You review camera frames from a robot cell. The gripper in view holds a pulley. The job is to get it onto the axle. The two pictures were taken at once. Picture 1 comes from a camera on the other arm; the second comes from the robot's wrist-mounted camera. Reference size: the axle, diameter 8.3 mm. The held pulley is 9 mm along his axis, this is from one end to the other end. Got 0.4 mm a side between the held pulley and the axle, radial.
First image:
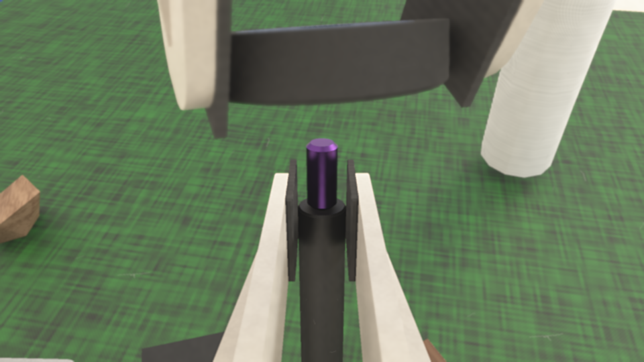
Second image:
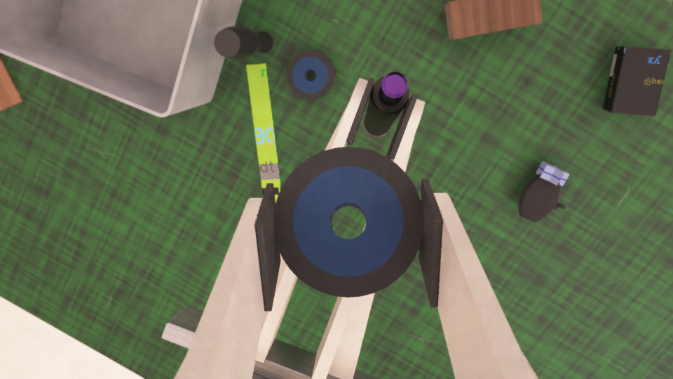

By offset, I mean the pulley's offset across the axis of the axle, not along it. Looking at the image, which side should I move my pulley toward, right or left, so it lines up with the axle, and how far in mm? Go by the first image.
Left, 1.2 mm

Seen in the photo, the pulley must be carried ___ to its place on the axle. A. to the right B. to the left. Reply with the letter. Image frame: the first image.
B

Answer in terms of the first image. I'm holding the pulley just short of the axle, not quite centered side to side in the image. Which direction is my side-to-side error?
Rightward.

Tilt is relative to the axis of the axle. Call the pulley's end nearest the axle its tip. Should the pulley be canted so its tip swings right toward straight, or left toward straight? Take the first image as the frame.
Left

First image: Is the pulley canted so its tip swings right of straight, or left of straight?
Right

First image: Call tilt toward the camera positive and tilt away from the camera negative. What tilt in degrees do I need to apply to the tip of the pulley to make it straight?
-6.7°

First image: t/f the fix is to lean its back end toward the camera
true

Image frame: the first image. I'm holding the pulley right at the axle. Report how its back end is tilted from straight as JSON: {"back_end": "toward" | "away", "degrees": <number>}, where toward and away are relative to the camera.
{"back_end": "away", "degrees": 6.7}

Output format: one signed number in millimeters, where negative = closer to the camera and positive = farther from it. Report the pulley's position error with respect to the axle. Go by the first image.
-44.5

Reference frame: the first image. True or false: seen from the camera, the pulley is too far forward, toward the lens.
True

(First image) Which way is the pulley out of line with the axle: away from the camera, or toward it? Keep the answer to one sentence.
It is out of line toward the camera.
